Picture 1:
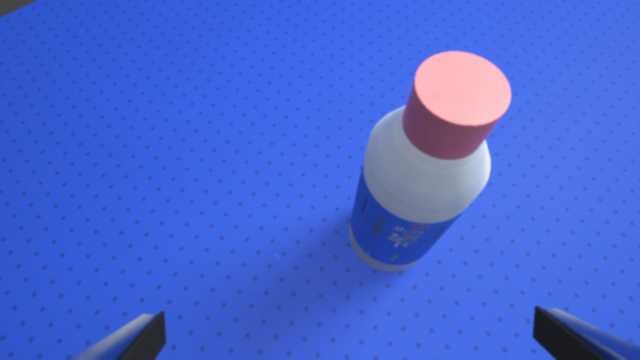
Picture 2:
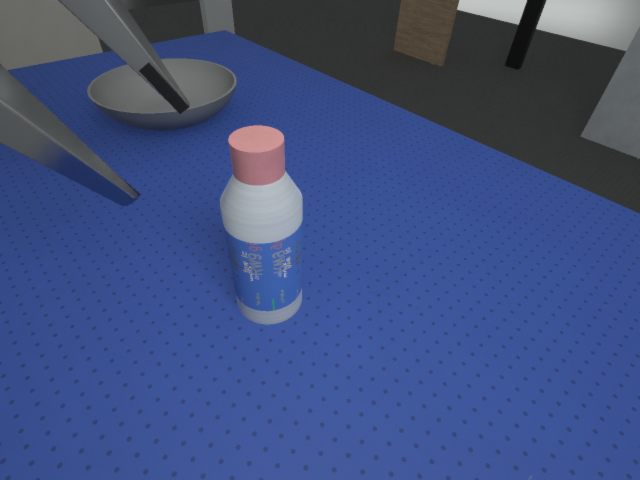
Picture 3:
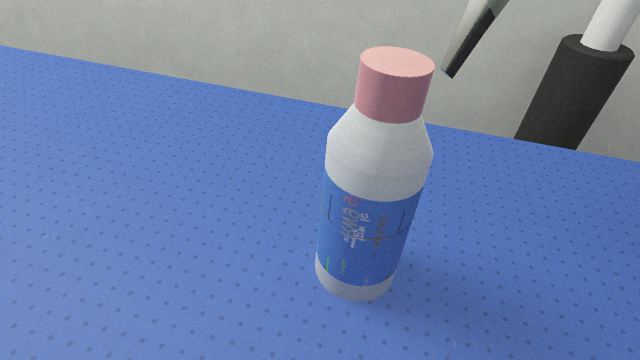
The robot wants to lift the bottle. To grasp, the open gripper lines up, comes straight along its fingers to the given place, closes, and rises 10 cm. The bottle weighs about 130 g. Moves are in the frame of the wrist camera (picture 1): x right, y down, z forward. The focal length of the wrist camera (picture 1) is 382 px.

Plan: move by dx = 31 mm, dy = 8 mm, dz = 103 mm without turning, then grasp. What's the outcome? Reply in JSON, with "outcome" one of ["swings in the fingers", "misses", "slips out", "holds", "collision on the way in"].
{"outcome": "slips out"}

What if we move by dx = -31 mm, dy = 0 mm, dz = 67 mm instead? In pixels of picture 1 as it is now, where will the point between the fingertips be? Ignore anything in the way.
(271, 268)

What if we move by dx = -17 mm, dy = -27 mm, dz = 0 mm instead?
(291, 229)

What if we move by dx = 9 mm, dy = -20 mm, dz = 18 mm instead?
(373, 241)

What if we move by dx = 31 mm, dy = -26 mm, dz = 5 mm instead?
(453, 228)
